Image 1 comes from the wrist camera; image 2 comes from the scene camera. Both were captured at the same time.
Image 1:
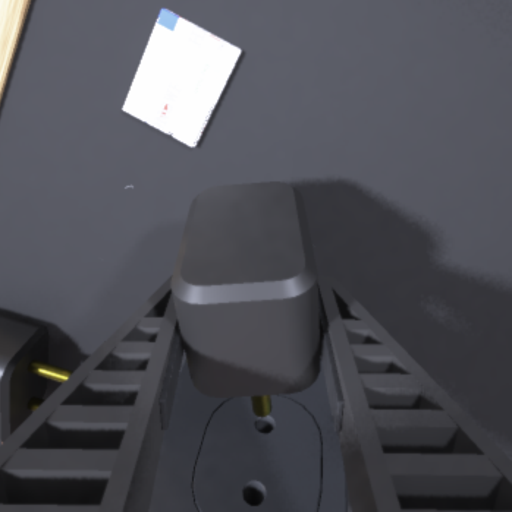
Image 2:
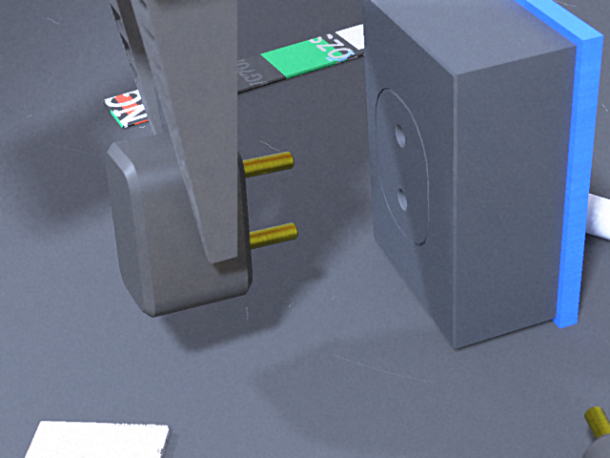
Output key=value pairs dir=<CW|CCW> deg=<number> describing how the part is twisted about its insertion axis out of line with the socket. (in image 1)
dir=CCW deg=9
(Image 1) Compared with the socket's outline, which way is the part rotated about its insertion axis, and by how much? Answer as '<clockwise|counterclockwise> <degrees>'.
counterclockwise 9
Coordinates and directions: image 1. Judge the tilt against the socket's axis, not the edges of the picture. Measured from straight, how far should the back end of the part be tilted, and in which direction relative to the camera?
5°, away from the camera
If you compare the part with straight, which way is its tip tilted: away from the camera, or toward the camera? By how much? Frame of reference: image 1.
Away from the camera, 5 degrees
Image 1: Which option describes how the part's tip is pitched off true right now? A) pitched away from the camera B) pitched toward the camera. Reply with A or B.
A
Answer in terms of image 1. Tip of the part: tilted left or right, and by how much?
Right by 5°
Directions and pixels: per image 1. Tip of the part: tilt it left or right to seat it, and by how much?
Left by 5°
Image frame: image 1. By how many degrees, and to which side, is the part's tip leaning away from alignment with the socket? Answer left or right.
5 degrees, right
